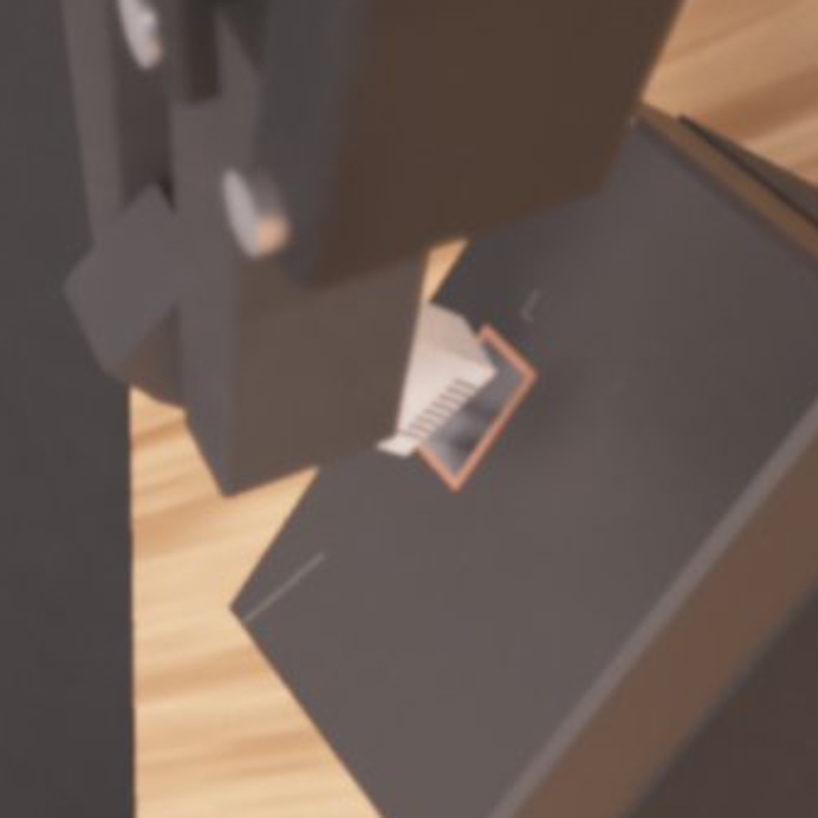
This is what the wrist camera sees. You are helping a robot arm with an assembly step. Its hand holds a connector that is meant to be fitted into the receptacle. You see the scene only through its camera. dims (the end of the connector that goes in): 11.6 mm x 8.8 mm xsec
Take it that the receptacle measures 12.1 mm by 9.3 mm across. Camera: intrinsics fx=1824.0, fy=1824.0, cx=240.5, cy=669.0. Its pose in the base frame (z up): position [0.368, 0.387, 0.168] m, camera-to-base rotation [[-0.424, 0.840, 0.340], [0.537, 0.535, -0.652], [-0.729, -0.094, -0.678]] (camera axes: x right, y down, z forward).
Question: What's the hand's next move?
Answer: Swing the connector's tail end 6 degrees farther from the camera, pivoting on its tip. Roll it 12 degrees counterclockwise, as seen from its tail end. Move the connector 0.8 mm down in the image and 2.2 mm farther from the camera. Then guide it straight in.
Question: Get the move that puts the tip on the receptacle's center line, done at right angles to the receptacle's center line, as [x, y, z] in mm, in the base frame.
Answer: [1.3, -1.9, 0.0]
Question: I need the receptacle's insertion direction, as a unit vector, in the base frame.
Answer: [0.00, 0.00, -1.00]
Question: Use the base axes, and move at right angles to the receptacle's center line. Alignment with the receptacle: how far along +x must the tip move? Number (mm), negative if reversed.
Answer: 1.3
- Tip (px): [435, 387]
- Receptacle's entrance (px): [471, 407]
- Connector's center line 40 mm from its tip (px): [134, 279]
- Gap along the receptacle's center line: 7.9 mm
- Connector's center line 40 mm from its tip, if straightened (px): [94, 284]
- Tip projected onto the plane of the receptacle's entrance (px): [490, 404]
